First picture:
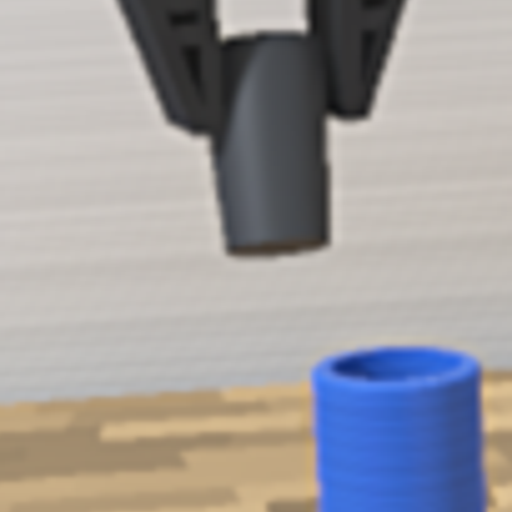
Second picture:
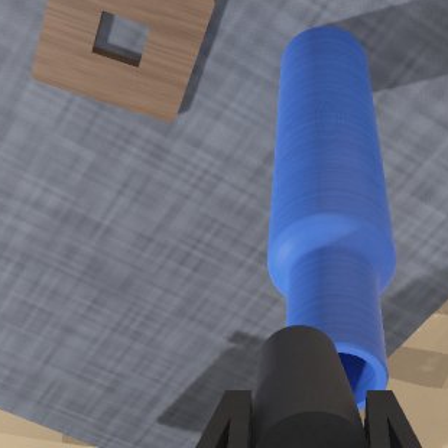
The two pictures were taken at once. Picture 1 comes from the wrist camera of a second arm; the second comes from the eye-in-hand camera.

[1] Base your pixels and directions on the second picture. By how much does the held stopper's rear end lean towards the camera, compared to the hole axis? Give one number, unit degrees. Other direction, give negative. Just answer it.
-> +19
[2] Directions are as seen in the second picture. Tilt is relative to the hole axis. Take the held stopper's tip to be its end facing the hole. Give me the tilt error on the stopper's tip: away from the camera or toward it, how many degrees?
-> Away from the camera, 19°
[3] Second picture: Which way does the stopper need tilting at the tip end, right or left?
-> Right
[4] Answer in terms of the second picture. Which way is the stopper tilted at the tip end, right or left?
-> Left
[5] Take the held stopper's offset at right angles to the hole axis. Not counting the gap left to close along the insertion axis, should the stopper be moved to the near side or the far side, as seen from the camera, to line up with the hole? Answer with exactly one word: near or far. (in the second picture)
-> far
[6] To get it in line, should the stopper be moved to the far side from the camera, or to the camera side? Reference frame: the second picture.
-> To the far side from the camera, 16.9 mm.
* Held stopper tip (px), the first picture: [278, 248]
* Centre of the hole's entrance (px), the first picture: [395, 364]
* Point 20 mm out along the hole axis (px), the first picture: [386, 179]
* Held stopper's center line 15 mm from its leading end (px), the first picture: [266, 119]
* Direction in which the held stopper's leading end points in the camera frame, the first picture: [0.08, 0.98, -0.18]
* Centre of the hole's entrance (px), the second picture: [336, 381]
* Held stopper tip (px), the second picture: [298, 362]
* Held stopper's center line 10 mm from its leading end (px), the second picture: [303, 401]
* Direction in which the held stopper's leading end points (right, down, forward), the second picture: [-0.08, -0.19, 0.98]
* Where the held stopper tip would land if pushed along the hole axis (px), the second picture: [298, 309]
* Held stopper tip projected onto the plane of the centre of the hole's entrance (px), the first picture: [283, 341]
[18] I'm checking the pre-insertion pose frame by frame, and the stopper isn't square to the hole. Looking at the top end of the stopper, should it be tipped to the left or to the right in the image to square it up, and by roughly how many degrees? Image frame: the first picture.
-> To the right, about 2°
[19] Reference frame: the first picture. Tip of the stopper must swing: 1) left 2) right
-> 1
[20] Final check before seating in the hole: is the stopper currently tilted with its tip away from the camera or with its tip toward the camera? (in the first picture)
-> It is tilted with its tip 19° toward the camera.
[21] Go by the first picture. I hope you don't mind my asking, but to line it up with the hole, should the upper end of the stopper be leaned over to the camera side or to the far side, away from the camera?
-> Camera side
